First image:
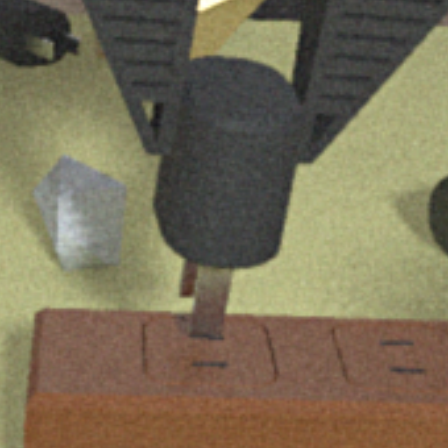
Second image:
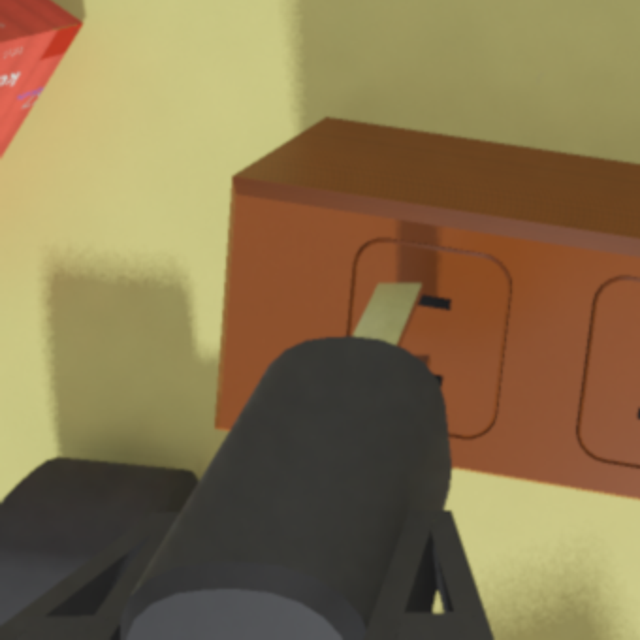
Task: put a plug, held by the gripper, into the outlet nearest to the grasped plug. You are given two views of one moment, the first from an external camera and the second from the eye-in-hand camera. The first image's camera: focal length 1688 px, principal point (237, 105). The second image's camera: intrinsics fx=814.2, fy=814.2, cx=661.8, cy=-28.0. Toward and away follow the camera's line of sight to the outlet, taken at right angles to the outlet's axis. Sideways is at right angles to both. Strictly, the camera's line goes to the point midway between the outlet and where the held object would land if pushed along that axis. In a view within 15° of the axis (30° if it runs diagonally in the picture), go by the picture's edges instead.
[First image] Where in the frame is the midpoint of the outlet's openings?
(208, 350)

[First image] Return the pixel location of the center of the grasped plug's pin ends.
(199, 314)

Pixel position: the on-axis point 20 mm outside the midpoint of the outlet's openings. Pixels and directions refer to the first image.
(214, 251)

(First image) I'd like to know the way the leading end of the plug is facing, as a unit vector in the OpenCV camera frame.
[-0.16, 0.89, 0.42]

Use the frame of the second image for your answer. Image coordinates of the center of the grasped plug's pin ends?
(405, 322)

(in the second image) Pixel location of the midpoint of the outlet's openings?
(425, 339)

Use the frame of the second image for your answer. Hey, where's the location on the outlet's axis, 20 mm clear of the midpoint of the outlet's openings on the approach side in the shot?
(371, 426)

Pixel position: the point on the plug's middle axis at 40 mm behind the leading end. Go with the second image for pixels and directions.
(288, 602)

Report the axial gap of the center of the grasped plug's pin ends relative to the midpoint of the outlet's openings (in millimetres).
4.9 mm

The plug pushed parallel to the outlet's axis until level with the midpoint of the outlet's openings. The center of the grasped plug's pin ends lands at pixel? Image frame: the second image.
(417, 304)

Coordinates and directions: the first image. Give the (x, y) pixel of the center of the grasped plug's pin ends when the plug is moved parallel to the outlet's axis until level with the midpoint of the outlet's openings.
(197, 338)

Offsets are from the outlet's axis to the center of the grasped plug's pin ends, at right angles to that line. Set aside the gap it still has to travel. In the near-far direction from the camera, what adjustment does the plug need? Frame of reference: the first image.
Move it nearer the camera.

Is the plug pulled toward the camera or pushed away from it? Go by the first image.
pushed

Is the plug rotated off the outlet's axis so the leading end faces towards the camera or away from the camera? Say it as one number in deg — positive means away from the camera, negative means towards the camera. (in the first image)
9

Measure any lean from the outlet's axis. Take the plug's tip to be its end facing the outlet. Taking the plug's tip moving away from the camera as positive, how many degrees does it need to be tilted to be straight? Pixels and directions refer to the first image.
-9°

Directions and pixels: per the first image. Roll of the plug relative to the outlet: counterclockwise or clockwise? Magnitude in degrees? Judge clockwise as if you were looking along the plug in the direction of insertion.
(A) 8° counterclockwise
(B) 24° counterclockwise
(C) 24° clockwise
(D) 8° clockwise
A

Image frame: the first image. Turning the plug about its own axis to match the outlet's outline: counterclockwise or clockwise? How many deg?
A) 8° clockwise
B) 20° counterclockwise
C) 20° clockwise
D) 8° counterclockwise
A

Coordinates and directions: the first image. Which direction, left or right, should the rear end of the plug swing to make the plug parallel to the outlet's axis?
Left

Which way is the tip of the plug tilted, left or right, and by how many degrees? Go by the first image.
Left, 6 degrees
